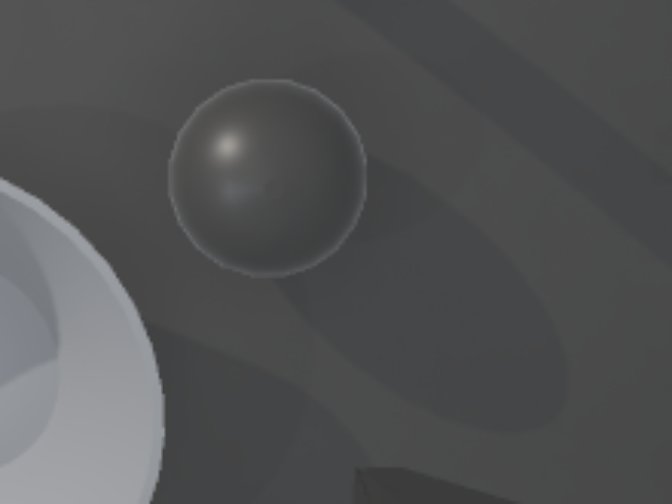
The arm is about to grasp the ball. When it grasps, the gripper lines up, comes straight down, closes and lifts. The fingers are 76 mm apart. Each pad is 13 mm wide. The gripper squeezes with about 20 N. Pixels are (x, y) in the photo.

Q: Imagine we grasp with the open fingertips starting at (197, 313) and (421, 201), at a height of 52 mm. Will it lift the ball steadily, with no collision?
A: No.
